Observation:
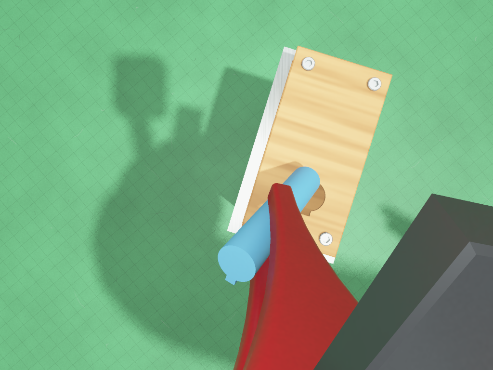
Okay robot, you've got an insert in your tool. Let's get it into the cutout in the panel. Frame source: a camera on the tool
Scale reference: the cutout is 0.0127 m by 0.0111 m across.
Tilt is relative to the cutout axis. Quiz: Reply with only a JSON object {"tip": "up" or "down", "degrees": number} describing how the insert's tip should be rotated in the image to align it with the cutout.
{"tip": "down", "degrees": 23}
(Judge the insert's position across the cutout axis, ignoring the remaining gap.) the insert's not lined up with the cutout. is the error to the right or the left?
to the left
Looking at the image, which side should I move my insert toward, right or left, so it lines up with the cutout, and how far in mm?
Right, 2.7 mm
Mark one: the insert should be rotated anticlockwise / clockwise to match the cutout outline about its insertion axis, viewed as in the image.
anticlockwise
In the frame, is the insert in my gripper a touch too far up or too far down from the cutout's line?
up
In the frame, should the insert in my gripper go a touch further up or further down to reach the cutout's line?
down
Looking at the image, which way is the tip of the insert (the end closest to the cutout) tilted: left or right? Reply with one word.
right
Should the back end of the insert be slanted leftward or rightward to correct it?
It should be slanted rightward.
